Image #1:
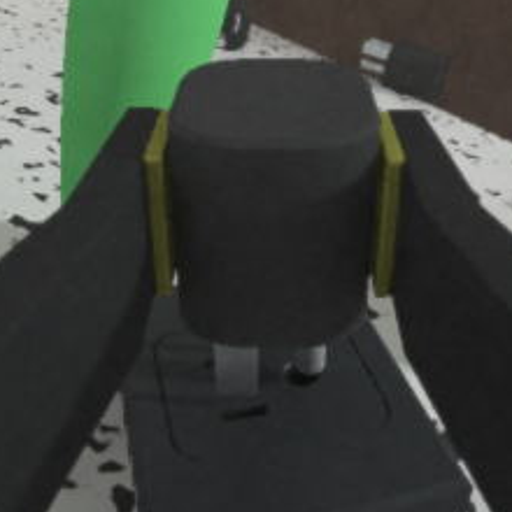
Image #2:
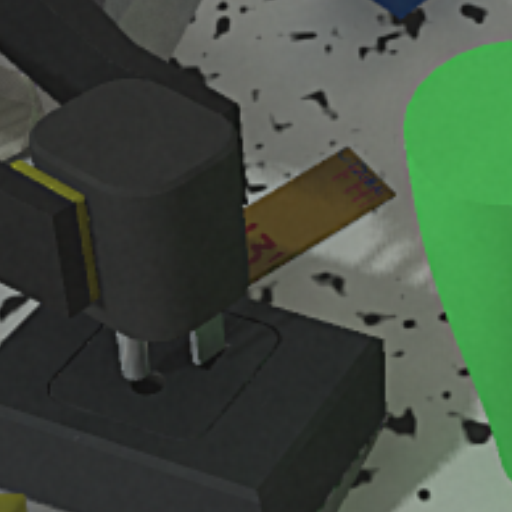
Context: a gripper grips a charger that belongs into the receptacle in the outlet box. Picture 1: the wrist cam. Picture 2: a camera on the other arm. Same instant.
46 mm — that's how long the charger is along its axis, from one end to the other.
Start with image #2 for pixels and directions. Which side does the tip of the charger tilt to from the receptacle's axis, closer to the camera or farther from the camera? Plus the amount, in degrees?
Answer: 0°

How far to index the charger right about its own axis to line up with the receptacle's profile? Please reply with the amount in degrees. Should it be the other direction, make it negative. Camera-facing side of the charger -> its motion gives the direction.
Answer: 15

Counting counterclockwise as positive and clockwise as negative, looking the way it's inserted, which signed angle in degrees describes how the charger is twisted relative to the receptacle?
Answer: -15°
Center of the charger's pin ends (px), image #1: (272, 366)
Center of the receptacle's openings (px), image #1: (265, 379)
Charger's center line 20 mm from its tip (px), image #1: (273, 263)
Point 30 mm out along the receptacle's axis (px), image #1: (266, 221)
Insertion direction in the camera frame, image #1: [0.00, 0.94, 0.34]
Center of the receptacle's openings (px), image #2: (165, 362)
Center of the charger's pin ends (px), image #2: (161, 355)
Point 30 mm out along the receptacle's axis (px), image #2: (148, 224)
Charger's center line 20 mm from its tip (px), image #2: (150, 264)
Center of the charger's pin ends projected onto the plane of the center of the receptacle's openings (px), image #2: (163, 366)
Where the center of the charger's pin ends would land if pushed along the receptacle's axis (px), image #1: (272, 377)
